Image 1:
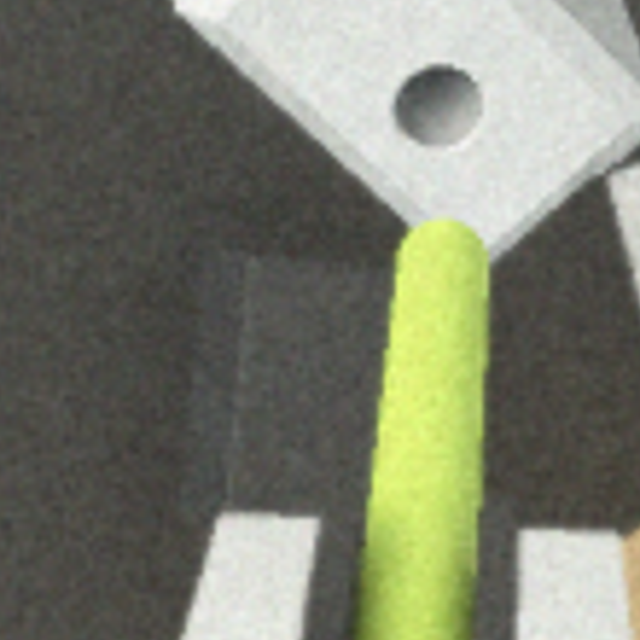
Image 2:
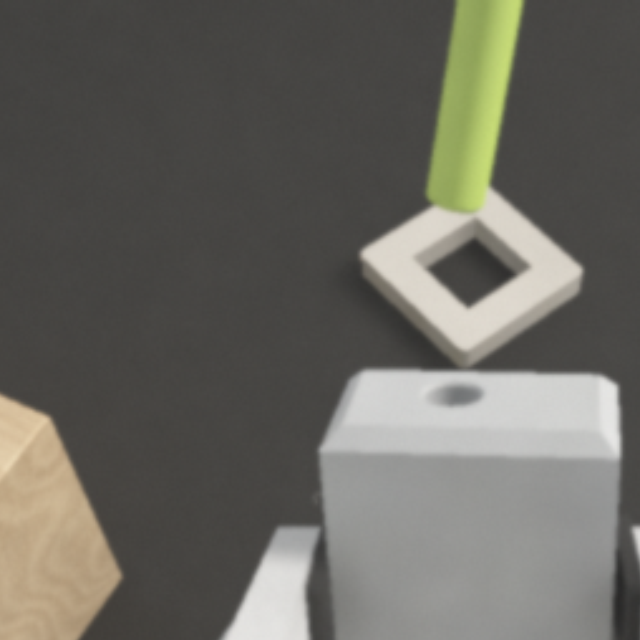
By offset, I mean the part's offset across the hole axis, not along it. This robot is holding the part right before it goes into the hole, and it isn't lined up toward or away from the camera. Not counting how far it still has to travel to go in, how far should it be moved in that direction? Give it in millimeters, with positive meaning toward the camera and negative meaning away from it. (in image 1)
+0.7 mm
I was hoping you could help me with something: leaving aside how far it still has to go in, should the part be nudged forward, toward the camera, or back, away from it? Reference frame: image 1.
forward
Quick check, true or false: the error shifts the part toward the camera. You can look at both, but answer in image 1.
False
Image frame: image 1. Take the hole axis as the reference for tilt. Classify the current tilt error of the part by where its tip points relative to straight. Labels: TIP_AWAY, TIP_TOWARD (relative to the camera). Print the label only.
TIP_AWAY
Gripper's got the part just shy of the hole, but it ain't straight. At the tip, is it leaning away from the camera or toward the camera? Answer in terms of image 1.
Away
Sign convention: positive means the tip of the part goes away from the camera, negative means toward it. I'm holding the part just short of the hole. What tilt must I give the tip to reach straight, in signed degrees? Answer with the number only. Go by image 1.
-9
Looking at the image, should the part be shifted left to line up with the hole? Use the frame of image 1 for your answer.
No
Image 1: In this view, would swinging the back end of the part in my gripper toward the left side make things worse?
Yes
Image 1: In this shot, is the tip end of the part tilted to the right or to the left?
It's tilted to the right.
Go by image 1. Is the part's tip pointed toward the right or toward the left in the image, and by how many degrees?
Toward the right, 6°
